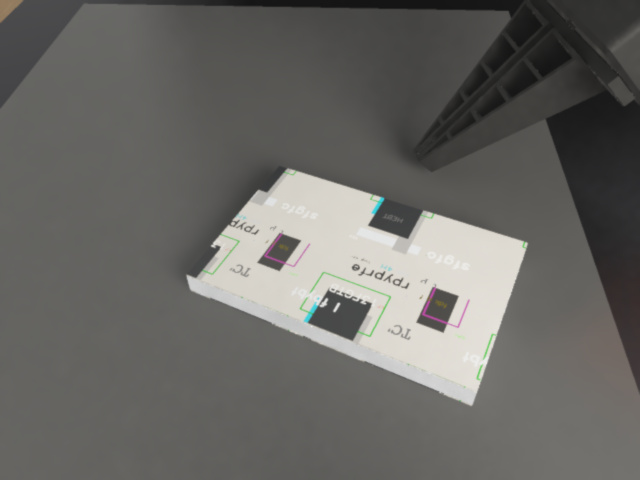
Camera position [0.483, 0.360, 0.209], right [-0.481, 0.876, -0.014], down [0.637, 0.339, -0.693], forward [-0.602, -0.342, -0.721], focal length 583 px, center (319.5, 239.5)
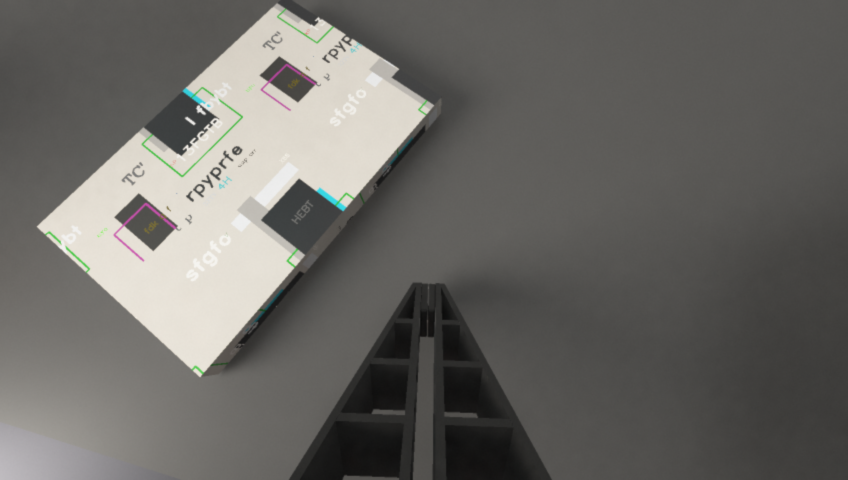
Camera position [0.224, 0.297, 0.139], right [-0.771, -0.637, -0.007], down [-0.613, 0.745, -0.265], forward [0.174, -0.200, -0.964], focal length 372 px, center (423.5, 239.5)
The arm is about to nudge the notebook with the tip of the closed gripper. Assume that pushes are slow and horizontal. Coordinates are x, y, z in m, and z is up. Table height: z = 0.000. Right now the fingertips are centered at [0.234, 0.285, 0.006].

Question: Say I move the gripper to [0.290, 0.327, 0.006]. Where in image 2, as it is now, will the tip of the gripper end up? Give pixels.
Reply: [233, 289]

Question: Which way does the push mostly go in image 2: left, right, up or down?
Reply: left

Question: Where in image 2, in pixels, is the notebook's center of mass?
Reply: [255, 165]

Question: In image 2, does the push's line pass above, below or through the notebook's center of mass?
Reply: Below it

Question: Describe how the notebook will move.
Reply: It slides, and turns clockwise by about 15° (seen from above).
